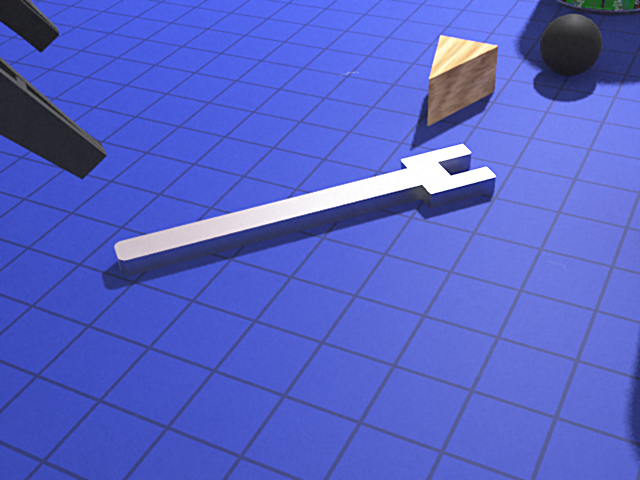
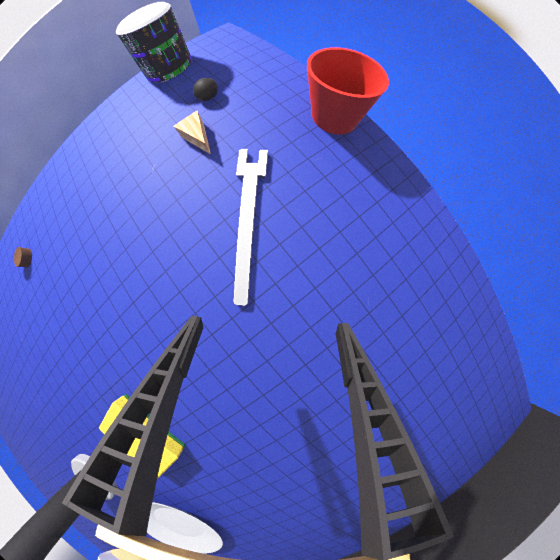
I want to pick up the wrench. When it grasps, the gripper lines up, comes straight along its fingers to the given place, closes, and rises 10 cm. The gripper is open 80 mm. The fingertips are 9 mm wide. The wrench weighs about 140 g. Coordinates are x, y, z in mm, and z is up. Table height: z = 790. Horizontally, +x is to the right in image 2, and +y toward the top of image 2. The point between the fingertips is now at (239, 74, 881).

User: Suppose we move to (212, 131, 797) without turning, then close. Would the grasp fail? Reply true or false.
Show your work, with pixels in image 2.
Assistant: Open fingertips: (204, 248) and (288, 250)
Their height above the table: 7 mm
Way in: clear.
The fingers overlap it by 4 mm from their tips.
Width at the pads: 12 mm
Once gripped, the pads press on it head-on.
Weight: about 140 g
Center of mass: (247, 215)
The pads can hold that.
Answer: false
